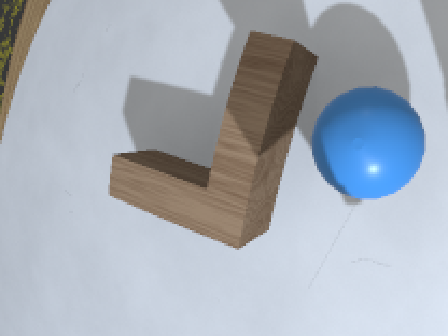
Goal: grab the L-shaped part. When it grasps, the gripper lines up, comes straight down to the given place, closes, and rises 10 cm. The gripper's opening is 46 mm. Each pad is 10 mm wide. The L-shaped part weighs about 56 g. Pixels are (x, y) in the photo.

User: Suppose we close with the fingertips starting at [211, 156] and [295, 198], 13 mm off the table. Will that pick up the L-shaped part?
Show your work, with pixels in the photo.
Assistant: Way in: clear.
The fingers overlap it by 20 mm from their tips.
Width at the pads: 20 mm
Once gripped, the pads press on it about 10° from head-on.
Weight: about 56 g
Center of mass: [219, 160], 18 mm horizontally from the middle of where it's gripped
The pads can hold that.
Answer: Yes.
